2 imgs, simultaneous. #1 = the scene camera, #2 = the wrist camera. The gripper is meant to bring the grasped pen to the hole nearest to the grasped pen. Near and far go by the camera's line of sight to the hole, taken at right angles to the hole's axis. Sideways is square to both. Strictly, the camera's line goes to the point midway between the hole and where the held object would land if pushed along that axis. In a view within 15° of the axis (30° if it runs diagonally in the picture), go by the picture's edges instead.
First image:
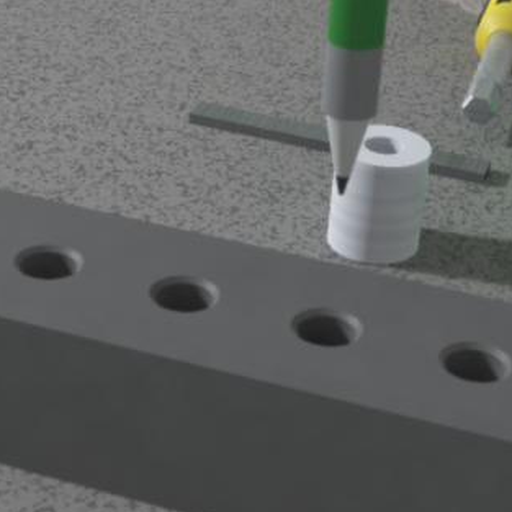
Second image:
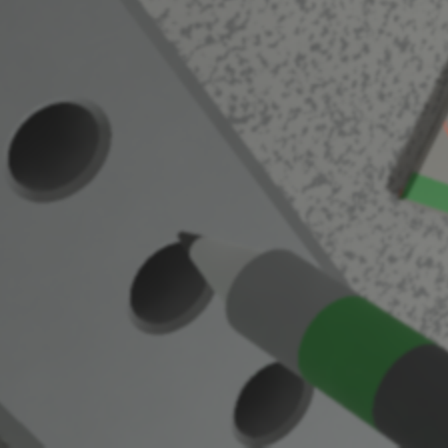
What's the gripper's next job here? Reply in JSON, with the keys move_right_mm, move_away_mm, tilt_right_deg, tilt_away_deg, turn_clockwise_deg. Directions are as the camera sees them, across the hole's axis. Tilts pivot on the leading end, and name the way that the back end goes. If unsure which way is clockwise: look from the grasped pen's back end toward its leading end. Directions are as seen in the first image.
{"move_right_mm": -0.1, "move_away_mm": -0.2, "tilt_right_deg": 0, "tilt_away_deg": 0, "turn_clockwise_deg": 0}
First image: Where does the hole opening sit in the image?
(326, 326)
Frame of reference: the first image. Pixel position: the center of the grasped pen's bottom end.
(340, 194)
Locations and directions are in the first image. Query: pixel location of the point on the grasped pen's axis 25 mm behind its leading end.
(357, 25)
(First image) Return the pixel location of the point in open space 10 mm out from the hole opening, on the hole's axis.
(332, 268)
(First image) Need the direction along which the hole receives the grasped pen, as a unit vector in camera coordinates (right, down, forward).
[-0.06, 0.83, 0.55]
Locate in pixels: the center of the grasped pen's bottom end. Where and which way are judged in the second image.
(181, 235)
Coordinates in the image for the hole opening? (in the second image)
(58, 149)
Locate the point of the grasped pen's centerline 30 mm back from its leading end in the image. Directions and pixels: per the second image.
(392, 376)
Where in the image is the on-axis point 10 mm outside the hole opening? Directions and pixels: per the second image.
(112, 186)
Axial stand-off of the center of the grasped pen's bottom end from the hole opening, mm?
21.9 mm
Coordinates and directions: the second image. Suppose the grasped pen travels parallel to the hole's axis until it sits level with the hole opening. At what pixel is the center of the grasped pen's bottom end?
(56, 150)
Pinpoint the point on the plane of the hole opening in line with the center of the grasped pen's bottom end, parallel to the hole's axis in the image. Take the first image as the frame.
(327, 326)
